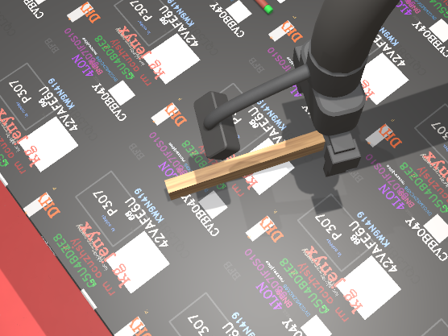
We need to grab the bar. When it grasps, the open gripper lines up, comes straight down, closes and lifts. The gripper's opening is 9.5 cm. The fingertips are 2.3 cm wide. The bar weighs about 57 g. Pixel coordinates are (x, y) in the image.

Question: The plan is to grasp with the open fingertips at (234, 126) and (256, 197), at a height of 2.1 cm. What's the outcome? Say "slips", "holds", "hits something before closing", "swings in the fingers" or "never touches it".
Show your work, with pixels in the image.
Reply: Way in: clear.
The fingers overlap it by 0.8 cm from their tips.
Width at the pads: 1.7 cm
Once gripped, the pads press on it head-on.
Weight: about 57 g
Center of mass: (245, 164), 0.0 cm horizontally from the middle of where it's gripped
The pads can hold that.
Answer: holds
